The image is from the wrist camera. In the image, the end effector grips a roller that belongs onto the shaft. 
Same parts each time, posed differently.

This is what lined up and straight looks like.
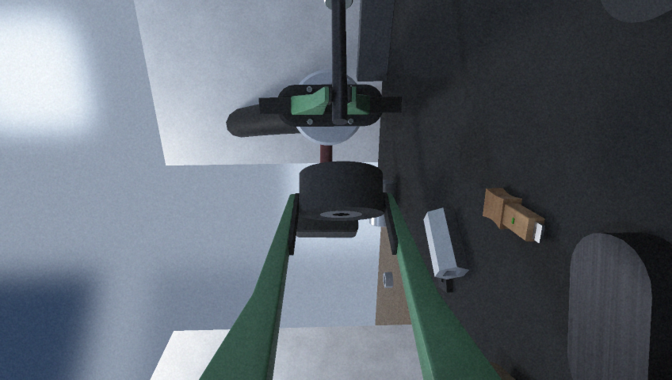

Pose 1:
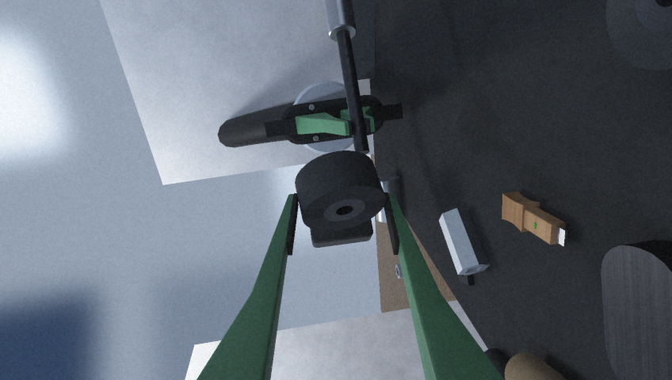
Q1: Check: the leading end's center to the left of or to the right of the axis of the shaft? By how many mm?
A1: 15.5 mm left

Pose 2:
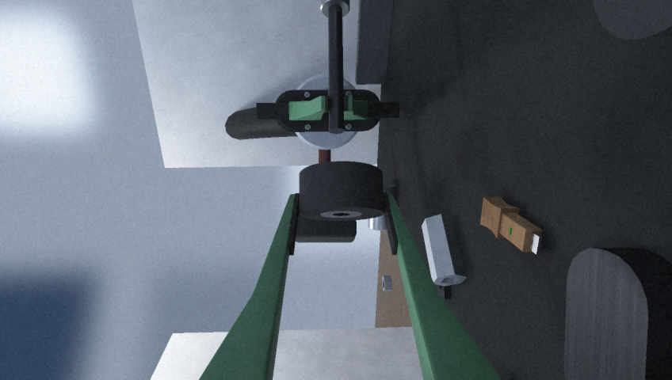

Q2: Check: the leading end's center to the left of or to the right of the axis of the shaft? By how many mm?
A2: 1.8 mm right

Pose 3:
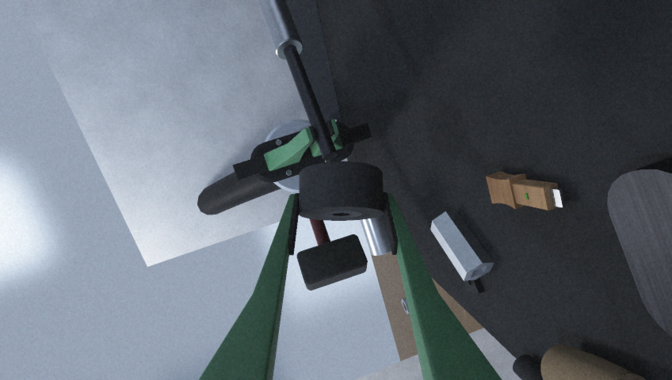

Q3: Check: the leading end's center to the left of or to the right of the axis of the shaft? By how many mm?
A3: 1.8 mm right
